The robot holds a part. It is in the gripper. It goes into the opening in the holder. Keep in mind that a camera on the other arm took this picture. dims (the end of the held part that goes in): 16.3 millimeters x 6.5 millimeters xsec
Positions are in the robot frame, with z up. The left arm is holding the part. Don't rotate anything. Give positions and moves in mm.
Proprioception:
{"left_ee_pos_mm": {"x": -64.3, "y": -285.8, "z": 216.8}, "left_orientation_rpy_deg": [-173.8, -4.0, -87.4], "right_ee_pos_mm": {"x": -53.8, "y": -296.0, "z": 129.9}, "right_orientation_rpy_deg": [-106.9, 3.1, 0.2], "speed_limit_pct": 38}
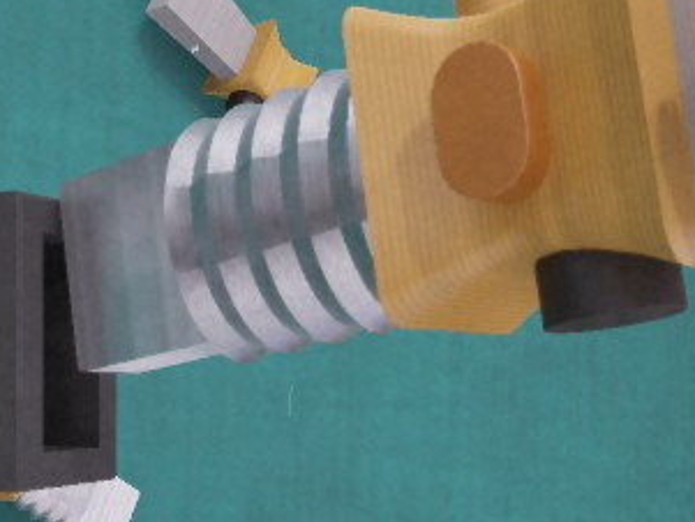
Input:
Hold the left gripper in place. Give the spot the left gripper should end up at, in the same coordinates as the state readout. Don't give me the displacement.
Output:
{"x": -64.3, "y": -285.8, "z": 216.8}
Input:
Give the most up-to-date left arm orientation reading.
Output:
[-173.8, -4.0, -87.4]
